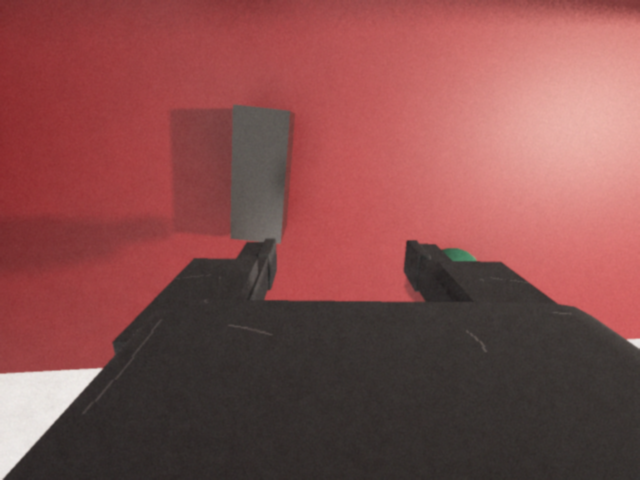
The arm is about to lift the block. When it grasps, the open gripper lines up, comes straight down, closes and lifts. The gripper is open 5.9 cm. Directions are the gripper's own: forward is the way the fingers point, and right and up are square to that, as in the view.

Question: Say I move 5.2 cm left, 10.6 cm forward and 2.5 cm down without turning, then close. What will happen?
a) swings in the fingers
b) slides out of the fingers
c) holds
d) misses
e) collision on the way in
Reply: c

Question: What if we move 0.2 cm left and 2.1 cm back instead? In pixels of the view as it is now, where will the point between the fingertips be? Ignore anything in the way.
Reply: (338, 273)

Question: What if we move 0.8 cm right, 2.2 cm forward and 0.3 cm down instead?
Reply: (352, 246)

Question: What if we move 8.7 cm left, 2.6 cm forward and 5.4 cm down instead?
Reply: (186, 324)
